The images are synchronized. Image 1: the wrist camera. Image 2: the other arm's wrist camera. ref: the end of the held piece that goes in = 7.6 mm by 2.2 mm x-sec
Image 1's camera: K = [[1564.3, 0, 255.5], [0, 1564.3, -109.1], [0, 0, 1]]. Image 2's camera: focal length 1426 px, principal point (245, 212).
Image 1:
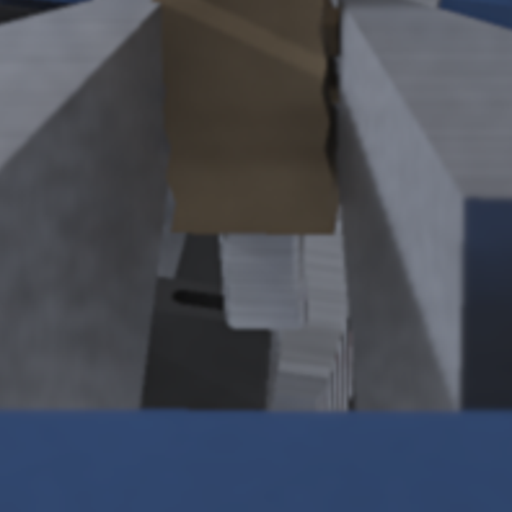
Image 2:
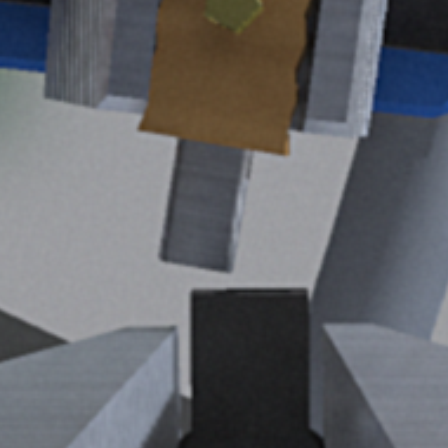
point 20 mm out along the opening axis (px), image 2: (247, 79)
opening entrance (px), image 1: (212, 301)
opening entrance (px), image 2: (249, 291)
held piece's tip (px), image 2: (195, 266)
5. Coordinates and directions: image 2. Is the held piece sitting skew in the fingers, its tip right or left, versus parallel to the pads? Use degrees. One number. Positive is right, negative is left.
-3
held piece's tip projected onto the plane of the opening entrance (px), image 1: (264, 340)
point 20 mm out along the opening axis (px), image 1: (236, 113)
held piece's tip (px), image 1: (267, 322)
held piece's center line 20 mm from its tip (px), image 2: (229, 64)
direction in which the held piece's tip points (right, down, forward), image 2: [-0.17, 0.98, 0.06]
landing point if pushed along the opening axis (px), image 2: (195, 286)
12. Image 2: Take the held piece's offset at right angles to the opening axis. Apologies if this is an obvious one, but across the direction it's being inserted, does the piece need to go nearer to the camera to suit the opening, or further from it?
nearer
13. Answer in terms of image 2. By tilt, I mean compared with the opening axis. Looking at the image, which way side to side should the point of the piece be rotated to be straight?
Right
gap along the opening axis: 2 mm
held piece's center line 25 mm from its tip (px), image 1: (251, 73)
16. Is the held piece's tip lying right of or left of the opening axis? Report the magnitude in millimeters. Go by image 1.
right, 5 mm
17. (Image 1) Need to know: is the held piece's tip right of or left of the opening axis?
right
